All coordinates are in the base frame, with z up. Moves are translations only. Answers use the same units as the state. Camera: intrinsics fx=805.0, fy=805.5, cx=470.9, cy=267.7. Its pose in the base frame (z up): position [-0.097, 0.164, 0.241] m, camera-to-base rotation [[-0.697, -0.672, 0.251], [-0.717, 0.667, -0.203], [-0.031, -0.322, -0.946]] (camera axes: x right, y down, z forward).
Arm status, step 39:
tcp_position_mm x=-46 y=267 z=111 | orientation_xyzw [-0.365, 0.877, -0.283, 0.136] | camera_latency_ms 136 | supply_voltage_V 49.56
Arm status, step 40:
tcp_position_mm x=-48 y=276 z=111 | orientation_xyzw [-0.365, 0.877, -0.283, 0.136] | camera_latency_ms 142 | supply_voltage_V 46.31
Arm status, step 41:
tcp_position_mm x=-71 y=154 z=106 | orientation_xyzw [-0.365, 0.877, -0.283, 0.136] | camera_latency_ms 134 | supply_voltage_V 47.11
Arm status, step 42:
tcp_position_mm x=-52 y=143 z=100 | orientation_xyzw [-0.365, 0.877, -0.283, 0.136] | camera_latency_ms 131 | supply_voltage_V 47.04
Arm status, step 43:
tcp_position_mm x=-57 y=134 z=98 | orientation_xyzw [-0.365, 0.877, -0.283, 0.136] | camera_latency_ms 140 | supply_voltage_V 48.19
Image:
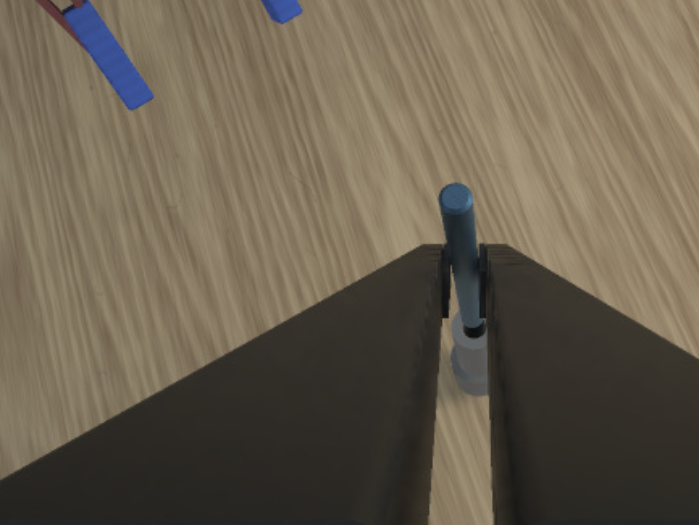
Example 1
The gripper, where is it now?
x=-57 y=134 z=98

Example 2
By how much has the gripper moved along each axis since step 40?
x=-9 y=-142 z=-13

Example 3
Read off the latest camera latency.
140 ms
